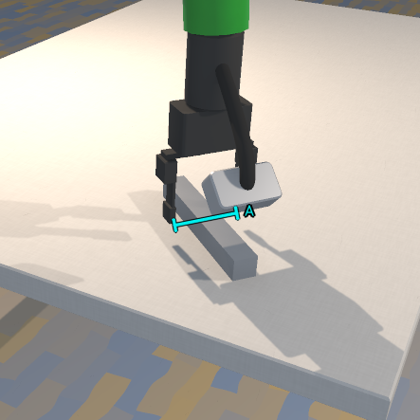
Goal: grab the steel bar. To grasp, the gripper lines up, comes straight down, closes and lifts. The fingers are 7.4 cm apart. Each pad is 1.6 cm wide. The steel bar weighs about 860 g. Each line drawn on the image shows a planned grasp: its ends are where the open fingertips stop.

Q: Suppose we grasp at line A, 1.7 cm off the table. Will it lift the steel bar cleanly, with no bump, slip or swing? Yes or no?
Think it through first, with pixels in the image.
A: Open fingertips: (174, 225) and (236, 213)
Way in: clear.
The fingers overlap it by 0.6 cm from their tips.
Width at the pads: 2.5 cm
Once gripped, the pads press on it head-on.
Weight: about 860 g
Center of mass: (205, 223), 0.1 cm horizontally from the middle of where it's gripped
The pads can hold that.
Answer: Yes
